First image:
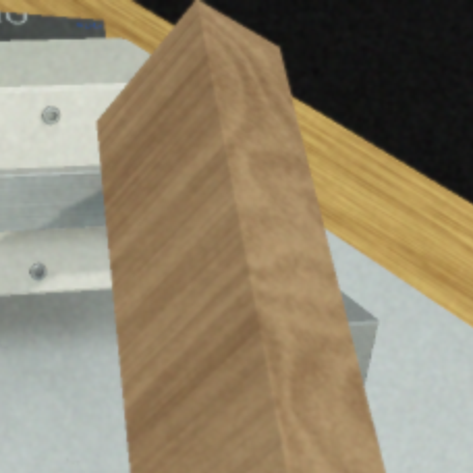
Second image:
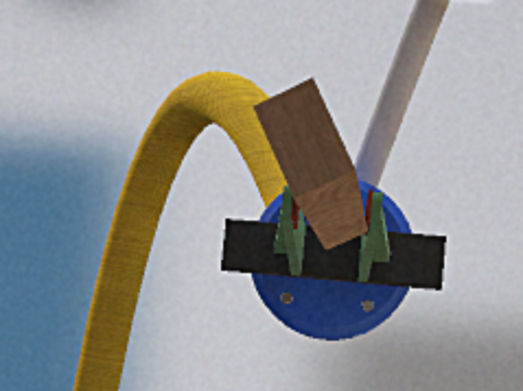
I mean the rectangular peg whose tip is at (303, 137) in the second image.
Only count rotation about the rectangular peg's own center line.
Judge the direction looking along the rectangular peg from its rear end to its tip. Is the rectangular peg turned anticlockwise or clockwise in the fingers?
Clockwise
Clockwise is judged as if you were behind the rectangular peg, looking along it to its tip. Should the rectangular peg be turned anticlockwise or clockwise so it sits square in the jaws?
Anticlockwise
